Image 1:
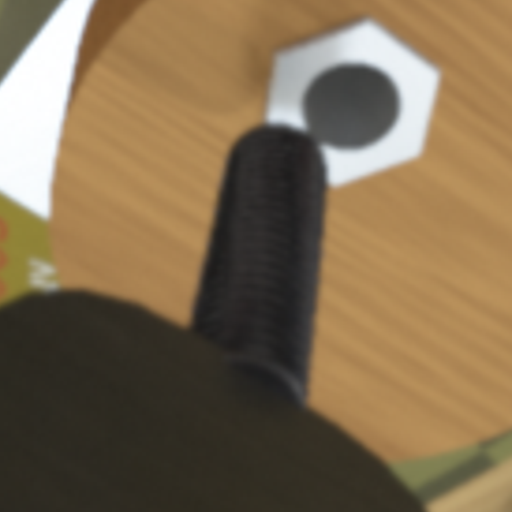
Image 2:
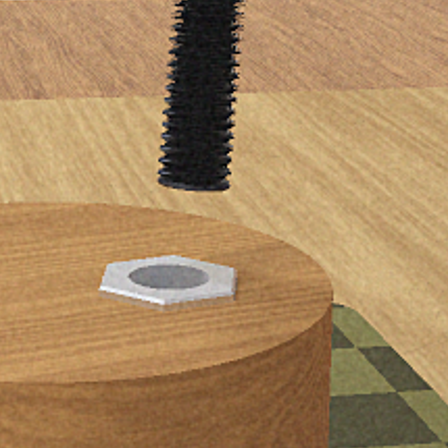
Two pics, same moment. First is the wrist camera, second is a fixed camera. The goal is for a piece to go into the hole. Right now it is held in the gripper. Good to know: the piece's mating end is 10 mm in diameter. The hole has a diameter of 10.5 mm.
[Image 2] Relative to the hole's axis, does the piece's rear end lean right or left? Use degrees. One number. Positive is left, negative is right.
-4
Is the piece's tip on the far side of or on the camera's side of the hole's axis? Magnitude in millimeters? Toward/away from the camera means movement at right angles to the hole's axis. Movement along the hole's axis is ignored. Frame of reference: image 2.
Far side, 7.6 mm
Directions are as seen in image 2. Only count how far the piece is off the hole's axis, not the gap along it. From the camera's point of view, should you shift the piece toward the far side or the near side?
The near side
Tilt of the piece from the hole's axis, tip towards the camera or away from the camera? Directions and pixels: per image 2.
Towards
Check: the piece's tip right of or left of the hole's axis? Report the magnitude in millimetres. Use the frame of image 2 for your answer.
Right, 2.9 mm
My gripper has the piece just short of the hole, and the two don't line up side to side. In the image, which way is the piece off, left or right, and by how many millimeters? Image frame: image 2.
Right, 2.9 mm
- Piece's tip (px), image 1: (277, 165)
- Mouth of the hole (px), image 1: (351, 107)
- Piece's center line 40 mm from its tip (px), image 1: (229, 462)
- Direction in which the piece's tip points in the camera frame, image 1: [0.18, -0.43, 0.89]
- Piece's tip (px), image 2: (193, 186)
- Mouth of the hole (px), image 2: (169, 276)
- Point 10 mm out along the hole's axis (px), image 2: (170, 202)
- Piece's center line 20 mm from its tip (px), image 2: (206, 35)
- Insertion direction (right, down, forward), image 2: [0.00, 0.98, 0.21]
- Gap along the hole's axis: 10.1 mm
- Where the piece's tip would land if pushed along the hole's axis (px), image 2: (192, 259)
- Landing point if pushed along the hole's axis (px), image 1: (271, 113)
